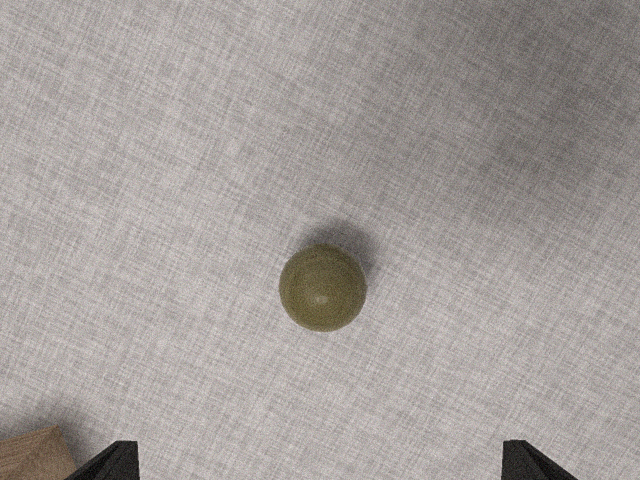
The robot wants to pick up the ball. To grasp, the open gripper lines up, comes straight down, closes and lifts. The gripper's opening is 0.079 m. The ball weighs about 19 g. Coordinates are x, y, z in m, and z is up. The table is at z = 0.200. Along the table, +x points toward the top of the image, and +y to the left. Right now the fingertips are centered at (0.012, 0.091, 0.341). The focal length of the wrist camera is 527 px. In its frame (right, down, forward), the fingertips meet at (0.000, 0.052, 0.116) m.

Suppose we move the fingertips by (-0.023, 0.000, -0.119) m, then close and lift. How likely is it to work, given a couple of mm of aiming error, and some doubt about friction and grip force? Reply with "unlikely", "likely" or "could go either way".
unlikely

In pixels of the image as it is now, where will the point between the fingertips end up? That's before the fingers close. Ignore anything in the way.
(319, 364)

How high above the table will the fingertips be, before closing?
0.022 m
